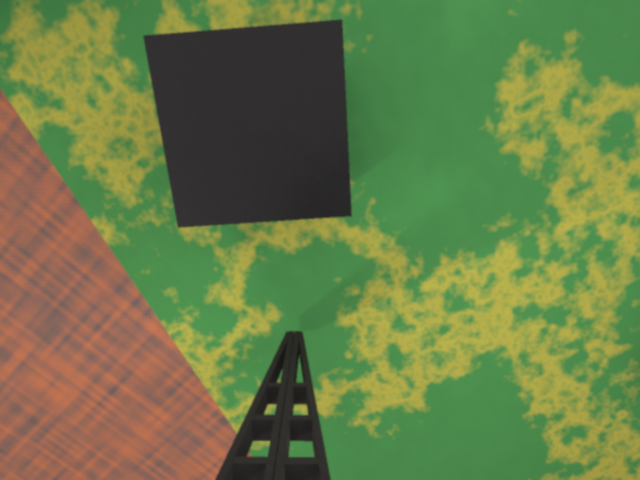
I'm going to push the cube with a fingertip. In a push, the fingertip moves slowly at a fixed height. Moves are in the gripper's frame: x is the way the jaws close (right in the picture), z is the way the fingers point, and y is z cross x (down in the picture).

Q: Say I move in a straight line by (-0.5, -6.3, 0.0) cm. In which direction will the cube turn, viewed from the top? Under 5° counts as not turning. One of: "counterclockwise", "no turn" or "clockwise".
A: no turn

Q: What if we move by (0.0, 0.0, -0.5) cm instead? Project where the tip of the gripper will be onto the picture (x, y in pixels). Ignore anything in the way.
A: (293, 346)

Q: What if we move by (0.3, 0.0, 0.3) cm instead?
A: (304, 333)

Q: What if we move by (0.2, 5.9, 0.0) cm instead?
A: (302, 472)

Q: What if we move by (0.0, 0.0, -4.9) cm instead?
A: (278, 454)
